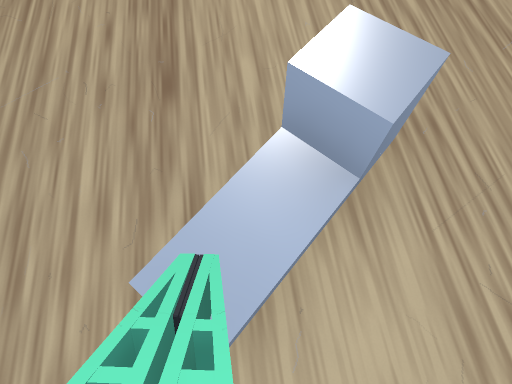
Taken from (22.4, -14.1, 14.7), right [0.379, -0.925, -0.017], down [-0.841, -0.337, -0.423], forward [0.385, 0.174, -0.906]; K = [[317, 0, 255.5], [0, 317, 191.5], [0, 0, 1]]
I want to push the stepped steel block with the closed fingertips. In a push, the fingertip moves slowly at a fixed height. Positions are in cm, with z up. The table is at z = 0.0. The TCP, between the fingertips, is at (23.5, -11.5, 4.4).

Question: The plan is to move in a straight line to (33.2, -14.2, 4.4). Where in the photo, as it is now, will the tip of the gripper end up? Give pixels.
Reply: (357, 81)

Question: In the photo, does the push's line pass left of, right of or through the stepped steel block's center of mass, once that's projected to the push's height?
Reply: Through it

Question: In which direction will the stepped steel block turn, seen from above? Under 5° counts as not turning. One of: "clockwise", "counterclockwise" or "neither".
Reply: neither
